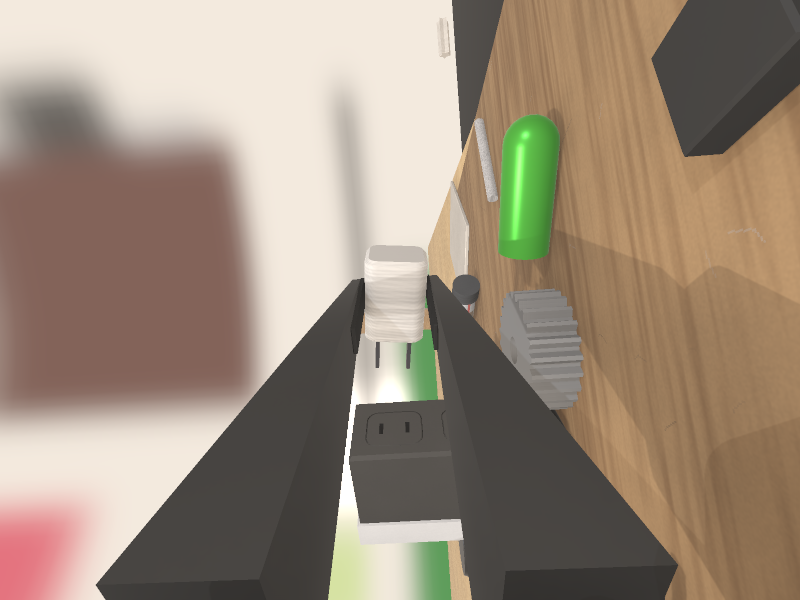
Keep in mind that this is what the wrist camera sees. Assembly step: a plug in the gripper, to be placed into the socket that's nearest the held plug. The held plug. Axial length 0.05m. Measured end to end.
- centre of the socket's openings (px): (394, 427)
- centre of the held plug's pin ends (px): (392, 364)
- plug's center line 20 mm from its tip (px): (394, 323)
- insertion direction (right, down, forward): [0.08, 0.88, 0.46]
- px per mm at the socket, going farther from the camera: 1.5
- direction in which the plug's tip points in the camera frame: [-0.03, 0.89, 0.46]
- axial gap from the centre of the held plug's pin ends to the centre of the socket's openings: 4.2 cm
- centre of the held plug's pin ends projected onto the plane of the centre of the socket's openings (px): (399, 437)
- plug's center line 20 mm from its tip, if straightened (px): (388, 323)

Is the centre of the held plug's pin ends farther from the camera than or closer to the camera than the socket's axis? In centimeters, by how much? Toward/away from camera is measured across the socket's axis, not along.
0.6 cm closer

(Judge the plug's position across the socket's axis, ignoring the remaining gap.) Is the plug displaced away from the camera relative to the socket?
No

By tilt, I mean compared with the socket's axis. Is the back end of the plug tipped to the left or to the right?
right

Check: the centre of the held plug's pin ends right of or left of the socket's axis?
right

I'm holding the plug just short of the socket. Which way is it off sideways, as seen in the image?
Right.
